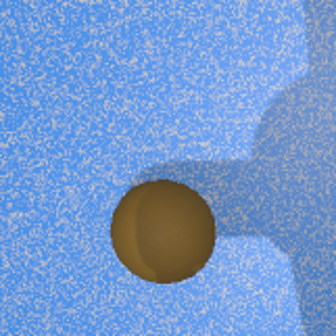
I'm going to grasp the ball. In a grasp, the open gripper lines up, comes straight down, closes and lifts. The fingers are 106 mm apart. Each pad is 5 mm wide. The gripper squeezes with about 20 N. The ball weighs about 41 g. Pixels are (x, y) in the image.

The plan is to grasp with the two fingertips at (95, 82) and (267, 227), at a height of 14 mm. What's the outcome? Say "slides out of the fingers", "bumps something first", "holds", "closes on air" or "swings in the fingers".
closes on air
